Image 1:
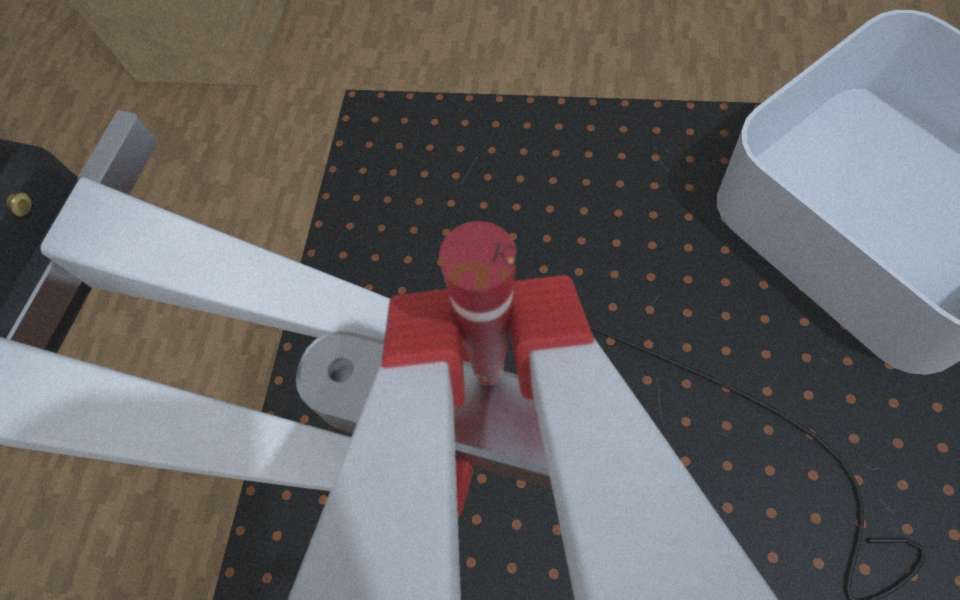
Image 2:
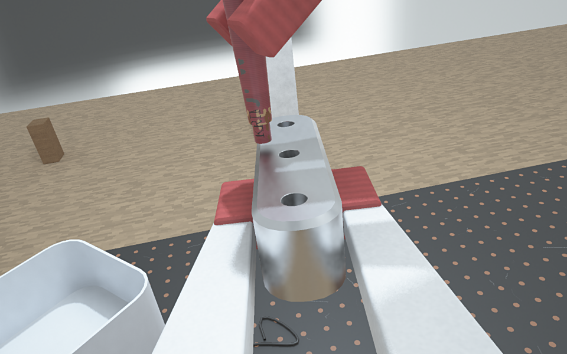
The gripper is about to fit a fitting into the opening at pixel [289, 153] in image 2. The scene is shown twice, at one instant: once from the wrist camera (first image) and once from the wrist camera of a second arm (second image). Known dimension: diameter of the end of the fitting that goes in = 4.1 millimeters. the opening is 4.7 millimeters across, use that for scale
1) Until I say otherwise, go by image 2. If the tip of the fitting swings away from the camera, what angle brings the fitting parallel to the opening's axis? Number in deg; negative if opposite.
0

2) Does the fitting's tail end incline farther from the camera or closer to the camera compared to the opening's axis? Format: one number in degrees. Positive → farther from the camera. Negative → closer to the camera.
0

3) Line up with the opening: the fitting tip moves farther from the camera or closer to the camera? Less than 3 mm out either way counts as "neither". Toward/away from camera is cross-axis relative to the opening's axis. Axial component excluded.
Closer

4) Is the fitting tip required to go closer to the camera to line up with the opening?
Yes

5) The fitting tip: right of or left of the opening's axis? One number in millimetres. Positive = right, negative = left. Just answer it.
-5.4

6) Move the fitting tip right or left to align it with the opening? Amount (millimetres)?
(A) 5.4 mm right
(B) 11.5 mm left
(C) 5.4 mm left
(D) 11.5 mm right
A

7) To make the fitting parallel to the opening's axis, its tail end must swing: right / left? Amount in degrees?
1° right

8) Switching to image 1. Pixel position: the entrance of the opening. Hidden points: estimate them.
(449, 398)

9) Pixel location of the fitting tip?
(488, 374)

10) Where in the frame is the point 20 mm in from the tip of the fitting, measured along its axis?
(485, 336)

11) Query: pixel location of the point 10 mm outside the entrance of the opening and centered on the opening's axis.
(443, 383)

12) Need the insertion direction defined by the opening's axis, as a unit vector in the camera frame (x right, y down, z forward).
[0.05, 0.39, 0.92]

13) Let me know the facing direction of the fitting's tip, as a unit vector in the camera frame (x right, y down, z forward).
[0.04, 0.40, 0.92]

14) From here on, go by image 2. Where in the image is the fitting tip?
(263, 140)

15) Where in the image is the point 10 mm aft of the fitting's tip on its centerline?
(257, 99)

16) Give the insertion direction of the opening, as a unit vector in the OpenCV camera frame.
[0.11, 0.89, 0.43]

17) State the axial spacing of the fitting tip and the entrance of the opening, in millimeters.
1.6

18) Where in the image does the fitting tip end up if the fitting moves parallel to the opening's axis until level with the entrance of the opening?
(264, 146)

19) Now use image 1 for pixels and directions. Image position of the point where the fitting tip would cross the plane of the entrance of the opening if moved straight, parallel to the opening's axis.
(489, 377)
